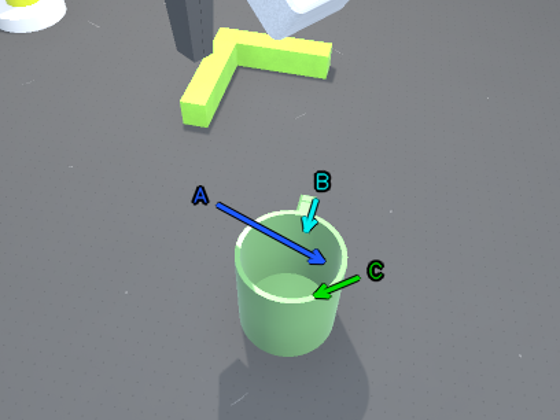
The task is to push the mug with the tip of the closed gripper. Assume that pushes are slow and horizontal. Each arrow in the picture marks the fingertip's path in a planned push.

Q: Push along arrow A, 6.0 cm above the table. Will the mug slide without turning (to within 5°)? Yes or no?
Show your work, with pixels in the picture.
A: The push goes from [218, 205] to [322, 261].
In the picture, it goes mostly right.
The center of mass is at [290, 282]. Projected to the push's height, it's at [291, 262].
The push's line passes above the center of mass.
Pushing right, above the center of mass, turns it clockwise.
Answer: No
